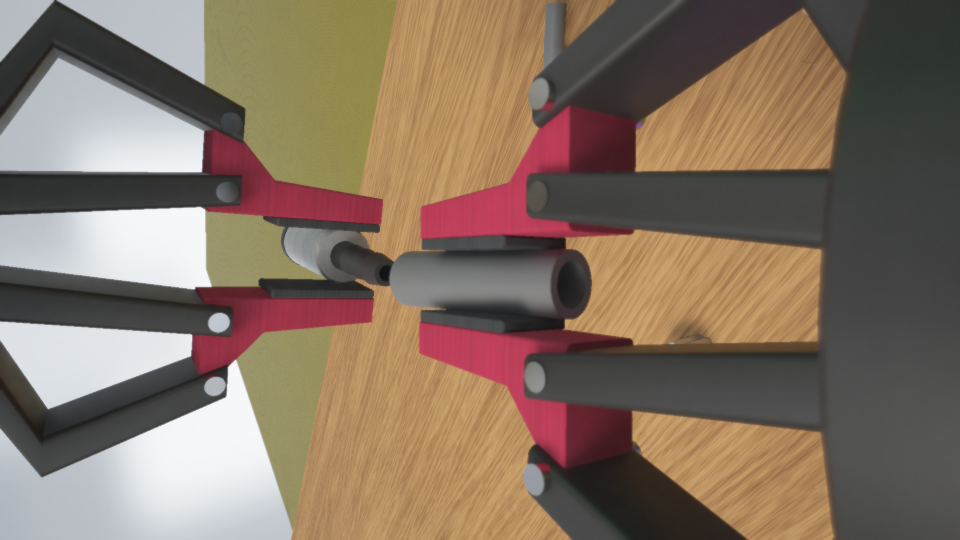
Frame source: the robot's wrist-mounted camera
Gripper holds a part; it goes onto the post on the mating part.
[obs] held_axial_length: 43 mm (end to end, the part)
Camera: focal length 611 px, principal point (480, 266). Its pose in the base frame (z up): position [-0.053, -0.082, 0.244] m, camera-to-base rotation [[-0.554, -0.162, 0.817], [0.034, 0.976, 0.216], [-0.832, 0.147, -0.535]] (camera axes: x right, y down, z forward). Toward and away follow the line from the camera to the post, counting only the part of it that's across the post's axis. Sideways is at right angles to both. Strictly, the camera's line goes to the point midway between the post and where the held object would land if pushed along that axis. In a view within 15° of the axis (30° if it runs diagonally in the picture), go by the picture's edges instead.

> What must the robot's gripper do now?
Swing the part's back end 12.5 degrees down in the image and 8.8 degrees closer to the camera, pivoting on its leading end. Move the part 0.9 mm down in the image and 0.8 mm closer to the camera. Then push it straight on.
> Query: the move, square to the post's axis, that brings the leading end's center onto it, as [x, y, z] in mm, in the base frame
[0.0, 0.4, 1.1]
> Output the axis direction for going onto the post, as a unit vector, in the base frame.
[1.00, 0.00, -0.01]
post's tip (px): (387, 273)
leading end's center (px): (410, 278)
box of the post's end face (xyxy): [374, 260, 399, 286]
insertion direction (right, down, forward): [-0.55, -0.16, 0.82]
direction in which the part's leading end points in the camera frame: [-0.72, -0.01, 0.69]
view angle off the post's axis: 26.7 degrees
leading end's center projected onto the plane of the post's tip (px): (391, 270)
